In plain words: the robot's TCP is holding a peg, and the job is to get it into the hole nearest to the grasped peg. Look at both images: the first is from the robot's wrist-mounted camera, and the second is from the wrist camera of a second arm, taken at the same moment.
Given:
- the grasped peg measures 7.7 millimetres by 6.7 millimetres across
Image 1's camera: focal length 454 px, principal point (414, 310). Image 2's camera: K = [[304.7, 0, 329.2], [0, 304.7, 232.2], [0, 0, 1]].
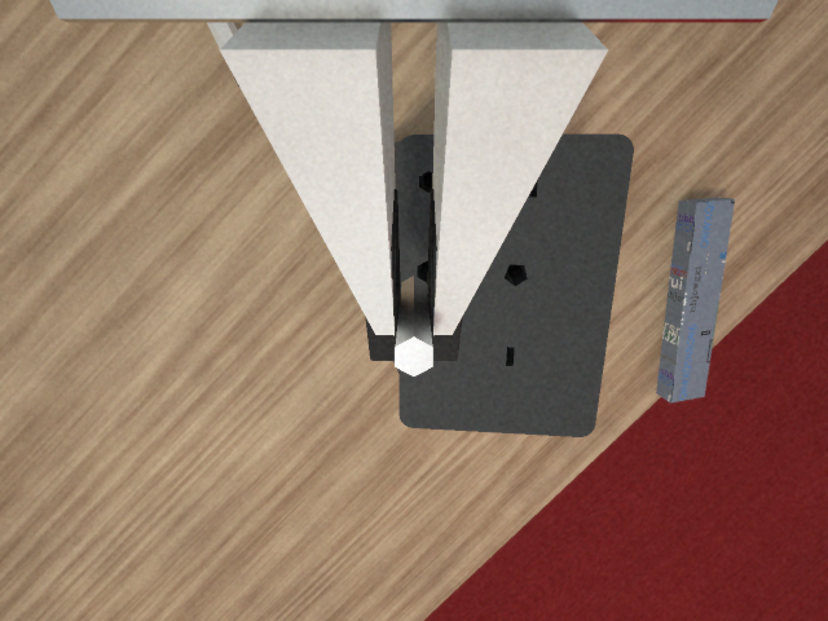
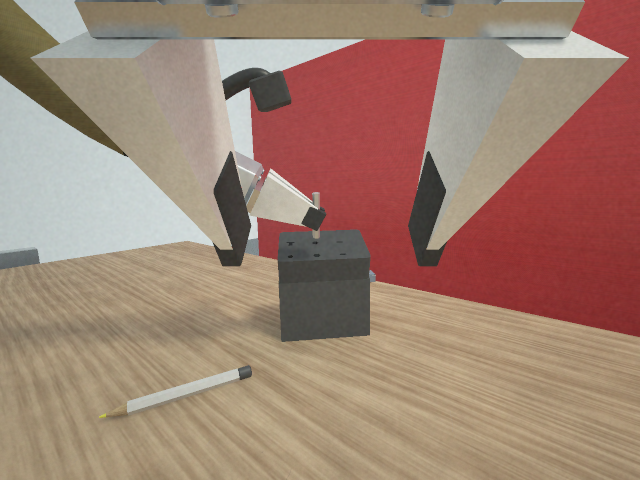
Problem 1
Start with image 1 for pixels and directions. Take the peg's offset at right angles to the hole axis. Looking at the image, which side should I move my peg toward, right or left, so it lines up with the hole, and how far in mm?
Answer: Right, 2.2 mm

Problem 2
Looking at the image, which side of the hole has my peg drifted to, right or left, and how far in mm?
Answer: Left, 2.2 mm

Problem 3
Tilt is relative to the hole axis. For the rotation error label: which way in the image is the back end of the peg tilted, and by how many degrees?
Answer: Right, 5°

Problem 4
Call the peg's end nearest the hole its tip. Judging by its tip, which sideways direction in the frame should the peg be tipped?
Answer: Right

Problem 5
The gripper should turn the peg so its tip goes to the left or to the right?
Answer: So the tip goes to the right.
